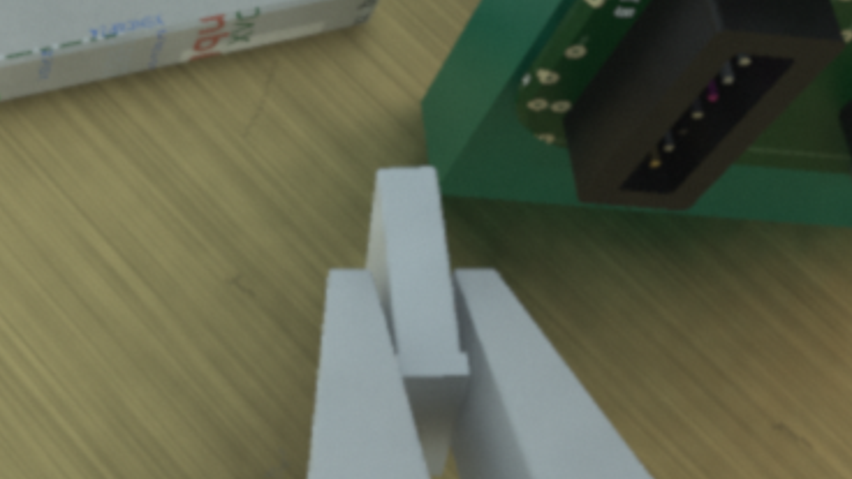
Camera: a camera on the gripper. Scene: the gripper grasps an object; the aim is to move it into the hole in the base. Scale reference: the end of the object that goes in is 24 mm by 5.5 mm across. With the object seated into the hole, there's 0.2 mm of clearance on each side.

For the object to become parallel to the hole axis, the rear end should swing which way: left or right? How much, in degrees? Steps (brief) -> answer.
Leading end at (397, 226)
20 mm back along its center line: (420, 420)
If it were straight, that would be at (420, 420)
The difference has a component of 0.0 px right
At about 10.96 px/mm, that's 0.0 / 10.96 = 0.0 mm
Its rear end leans asin(0.0 / 20) = 0° that way
Final answer: 0°
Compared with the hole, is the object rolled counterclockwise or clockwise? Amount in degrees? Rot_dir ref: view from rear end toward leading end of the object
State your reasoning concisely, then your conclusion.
Across its leading end, its midline runs from (369, 227) to (425, 225)
Matched to the hole, that would run from (370, 224) to (424, 228)
So it's rolled about 13° counterclockwise
Final answer: counterclockwise, 13°
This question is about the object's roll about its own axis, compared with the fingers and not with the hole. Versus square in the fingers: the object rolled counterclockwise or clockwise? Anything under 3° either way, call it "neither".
counterclockwise
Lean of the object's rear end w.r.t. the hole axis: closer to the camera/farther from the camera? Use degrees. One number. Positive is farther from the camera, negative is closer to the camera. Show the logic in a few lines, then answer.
If it were straight, the object would be seen about 63° from end-on
It's seen about 63° from end-on
Its rear end leans 63 - 63 = 0°
Final answer: 0
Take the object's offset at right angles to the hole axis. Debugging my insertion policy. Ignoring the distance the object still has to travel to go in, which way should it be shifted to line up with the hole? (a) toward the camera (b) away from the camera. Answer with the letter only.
a
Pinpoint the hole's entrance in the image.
(701, 128)
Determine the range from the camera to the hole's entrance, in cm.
14.9 cm
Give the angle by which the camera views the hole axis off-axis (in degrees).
61°
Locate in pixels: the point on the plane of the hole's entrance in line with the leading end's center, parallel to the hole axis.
(395, 207)
